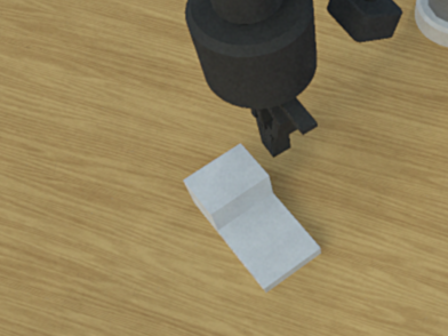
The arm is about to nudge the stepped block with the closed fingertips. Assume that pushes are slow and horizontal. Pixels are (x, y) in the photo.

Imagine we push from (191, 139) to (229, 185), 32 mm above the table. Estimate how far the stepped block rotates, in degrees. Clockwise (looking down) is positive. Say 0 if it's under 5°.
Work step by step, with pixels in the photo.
In the photo, it goes mostly down.
The center of mass is at (242, 205). Projected to the push's height, it's at (238, 195).
The push's line passes through the center of mass.
Pushing down, through the center of mass, slides it with almost no turn.
Answer: 0
